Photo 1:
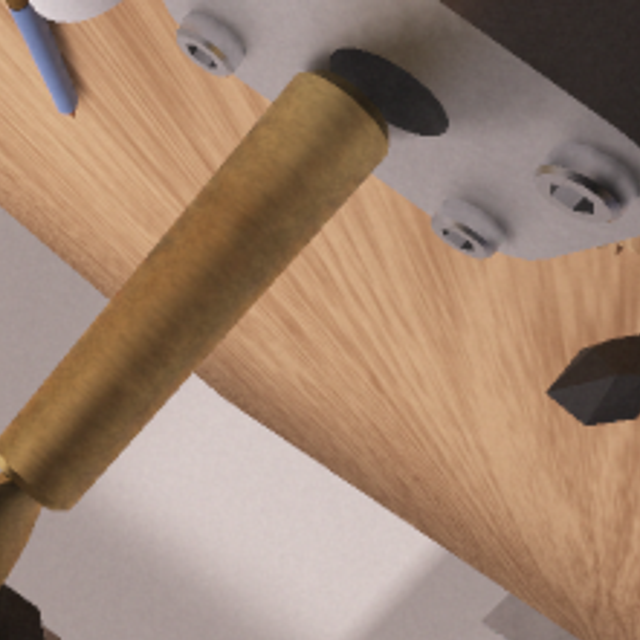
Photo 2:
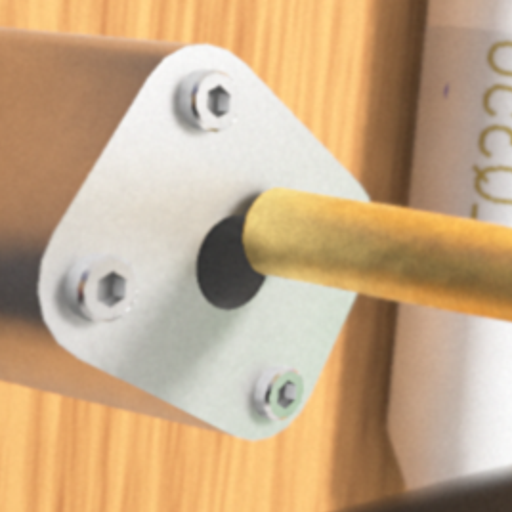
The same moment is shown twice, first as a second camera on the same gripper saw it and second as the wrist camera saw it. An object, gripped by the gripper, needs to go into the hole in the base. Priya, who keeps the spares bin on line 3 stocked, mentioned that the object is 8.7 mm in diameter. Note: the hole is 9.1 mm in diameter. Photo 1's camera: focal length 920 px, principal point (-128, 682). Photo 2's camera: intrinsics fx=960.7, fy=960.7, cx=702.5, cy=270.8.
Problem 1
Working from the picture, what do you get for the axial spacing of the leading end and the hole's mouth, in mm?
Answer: 0.4 mm

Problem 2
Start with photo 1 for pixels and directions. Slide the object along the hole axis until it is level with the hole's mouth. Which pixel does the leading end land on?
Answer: (353, 99)

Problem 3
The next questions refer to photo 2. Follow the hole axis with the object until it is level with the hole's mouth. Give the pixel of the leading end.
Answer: (264, 229)

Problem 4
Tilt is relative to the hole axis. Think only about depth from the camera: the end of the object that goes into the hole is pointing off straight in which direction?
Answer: Toward the camera

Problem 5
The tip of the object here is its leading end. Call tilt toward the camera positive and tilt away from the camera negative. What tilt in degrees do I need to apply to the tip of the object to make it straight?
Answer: -5°

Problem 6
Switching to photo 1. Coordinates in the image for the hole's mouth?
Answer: (388, 93)

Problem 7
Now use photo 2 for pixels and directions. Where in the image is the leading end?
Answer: (267, 229)

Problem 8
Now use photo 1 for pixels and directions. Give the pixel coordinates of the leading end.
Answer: (349, 104)

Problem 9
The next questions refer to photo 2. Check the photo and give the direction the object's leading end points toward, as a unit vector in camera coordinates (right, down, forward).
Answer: [-0.96, -0.17, 0.22]

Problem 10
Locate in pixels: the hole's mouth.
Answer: (234, 262)

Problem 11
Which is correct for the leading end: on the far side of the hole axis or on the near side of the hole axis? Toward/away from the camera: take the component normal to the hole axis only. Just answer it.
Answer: Far side

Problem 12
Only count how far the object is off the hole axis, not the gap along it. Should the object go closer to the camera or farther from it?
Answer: Closer

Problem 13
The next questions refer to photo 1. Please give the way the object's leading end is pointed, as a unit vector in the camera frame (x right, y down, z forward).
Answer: [0.60, -0.69, -0.40]

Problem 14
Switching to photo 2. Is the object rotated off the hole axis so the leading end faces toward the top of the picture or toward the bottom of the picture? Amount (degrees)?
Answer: Up, 1 degree

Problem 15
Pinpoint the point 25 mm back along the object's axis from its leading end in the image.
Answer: (502, 273)

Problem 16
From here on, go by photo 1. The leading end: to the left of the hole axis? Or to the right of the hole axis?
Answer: Left

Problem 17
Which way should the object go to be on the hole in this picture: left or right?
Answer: right
